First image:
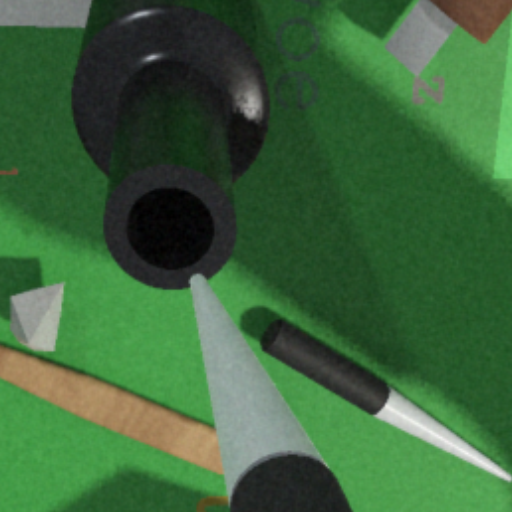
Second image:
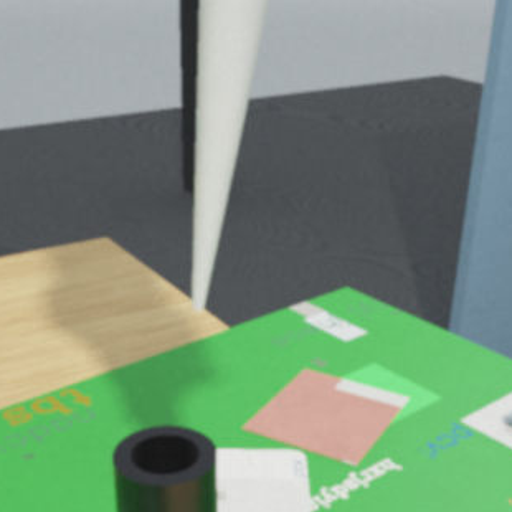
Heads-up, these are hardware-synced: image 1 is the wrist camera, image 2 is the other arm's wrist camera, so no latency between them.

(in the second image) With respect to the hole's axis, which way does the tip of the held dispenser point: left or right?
left

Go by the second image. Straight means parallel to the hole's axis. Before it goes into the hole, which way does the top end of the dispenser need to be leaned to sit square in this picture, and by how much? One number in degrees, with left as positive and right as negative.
7°
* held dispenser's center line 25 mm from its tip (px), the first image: [233, 370]
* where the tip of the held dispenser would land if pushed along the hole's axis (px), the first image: [194, 194]

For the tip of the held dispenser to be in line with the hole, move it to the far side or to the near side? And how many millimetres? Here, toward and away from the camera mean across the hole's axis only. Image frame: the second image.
0.0 mm

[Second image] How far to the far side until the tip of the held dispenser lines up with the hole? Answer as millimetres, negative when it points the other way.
0.0

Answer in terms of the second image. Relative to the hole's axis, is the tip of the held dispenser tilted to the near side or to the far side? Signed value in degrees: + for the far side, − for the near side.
5

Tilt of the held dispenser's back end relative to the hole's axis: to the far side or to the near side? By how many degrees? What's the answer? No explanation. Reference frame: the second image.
near side, 5°
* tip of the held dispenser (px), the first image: [197, 281]
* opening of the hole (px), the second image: [165, 453]

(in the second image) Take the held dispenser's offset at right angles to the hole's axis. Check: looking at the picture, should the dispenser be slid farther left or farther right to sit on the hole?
Farther left
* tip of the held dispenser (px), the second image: [197, 307]
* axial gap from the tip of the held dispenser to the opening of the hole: 29.3 mm
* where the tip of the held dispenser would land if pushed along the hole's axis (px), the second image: [200, 452]
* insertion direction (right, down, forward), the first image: [-0.12, -0.57, 0.81]
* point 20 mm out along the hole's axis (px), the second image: [161, 357]
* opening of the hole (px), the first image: [170, 229]
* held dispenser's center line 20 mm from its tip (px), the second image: [211, 195]

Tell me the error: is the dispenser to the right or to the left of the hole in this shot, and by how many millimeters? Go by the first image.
To the right, 3.5 millimeters

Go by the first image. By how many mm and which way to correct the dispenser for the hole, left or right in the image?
3.5 mm left
